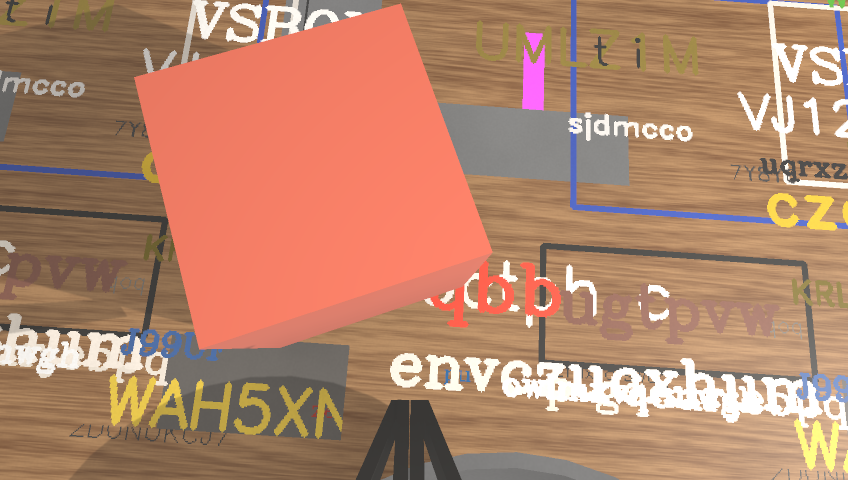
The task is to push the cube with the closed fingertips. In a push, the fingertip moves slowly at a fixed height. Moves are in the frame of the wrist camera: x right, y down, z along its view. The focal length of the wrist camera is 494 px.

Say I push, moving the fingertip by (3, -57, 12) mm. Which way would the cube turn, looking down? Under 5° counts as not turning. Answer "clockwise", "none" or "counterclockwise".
counterclockwise

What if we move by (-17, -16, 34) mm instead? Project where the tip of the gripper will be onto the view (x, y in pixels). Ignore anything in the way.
(353, 308)

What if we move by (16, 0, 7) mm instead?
(484, 398)
